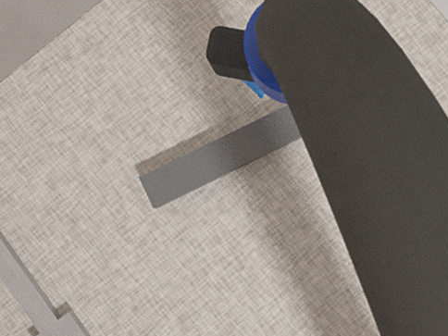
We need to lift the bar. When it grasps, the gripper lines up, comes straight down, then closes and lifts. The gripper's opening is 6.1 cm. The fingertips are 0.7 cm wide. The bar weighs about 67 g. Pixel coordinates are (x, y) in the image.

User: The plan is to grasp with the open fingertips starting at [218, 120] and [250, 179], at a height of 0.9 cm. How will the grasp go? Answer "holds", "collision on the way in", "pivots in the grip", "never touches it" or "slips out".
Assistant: holds
